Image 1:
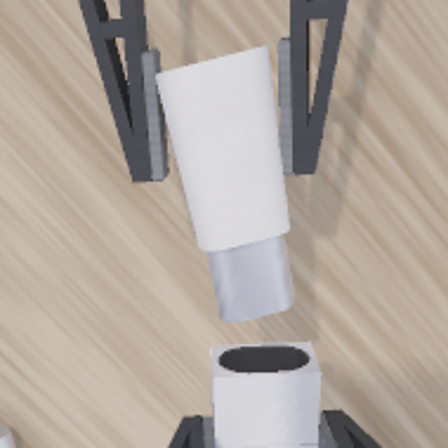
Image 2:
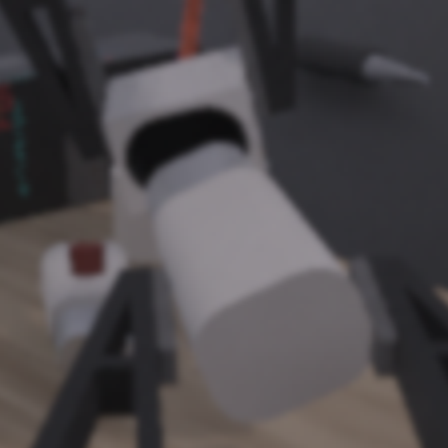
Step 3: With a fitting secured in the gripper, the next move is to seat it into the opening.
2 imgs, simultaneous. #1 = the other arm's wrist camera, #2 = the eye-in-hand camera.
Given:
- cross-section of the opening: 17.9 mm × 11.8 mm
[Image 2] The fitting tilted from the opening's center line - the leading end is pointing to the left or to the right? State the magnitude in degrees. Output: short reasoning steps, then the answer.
Leading end at [197, 183]
30 mm back along its center line: [248, 277]
If it were straight, that would be at [199, 260]
The difference has a component of 48.5 px to the right
At about 8.07 px/mm, that's 48.5 / 8.07 = 6.0 mm
Its tail end leans asin(6.0 / 30) = 12° that way, so its leading end points to the left
So: 12° left
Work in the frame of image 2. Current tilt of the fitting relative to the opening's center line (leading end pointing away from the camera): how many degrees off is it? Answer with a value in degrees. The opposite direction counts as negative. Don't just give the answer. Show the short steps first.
Leading end at [197, 183]
30 mm back along its center line: [248, 277]
If it were straight, that would be at [199, 260]
The difference has a component of 20.9 px further from the camera
At about 7.44 px/mm, that's 20.9 / 7.44 = 2.8 mm
Its tail end leans asin(2.8 / 30) = 5° that way, so its leading end points nearer to the camera
So: -5
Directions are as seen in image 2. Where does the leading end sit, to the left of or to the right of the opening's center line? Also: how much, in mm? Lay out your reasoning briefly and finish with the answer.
Leading end at [197, 183], opening at [186, 151]
Gap along the axis ≈ 9.7 mm
Pushed straight in, it lands at [196, 162]
Its miss has a component of 9.9 px to the right
Scale that way ≈ 6.78 px/mm
Offset = 9.9 / 6.78 = 1.5 mm
So: 1.5 mm right
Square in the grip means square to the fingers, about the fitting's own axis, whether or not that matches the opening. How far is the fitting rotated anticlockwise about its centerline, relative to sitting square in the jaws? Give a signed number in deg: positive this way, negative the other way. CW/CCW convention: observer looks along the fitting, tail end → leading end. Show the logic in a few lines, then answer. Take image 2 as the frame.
Across its leading end, its midline runs from [150, 205] to [244, 160]
Square in the fingers, that would run from [146, 188] to [247, 177]
So it's rolled about 21° anticlockwise
So: +21
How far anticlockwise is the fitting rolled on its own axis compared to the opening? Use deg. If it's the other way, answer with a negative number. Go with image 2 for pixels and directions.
+9
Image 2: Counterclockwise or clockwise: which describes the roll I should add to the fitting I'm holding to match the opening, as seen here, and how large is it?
Clockwise, 9°.
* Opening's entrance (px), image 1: [263, 358]
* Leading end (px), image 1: [257, 311]
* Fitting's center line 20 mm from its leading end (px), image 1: [238, 212]
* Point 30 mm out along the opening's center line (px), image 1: [265, 214]
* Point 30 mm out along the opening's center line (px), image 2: [187, 221]
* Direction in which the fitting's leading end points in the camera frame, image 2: [-0.13, -0.49, 0.86]
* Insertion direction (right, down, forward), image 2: [0.08, -0.42, 0.91]
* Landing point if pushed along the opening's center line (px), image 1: [257, 355]
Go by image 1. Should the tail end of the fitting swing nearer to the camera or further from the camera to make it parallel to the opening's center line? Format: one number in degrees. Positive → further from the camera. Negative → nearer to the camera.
-7
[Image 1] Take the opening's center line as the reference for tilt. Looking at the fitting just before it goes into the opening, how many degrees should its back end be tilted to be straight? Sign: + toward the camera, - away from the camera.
+7°
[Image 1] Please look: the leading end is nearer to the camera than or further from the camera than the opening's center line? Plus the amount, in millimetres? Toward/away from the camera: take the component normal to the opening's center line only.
1.9 mm further
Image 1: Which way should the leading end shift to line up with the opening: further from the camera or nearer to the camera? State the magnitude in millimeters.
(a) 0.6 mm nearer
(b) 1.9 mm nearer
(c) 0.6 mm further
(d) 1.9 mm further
b
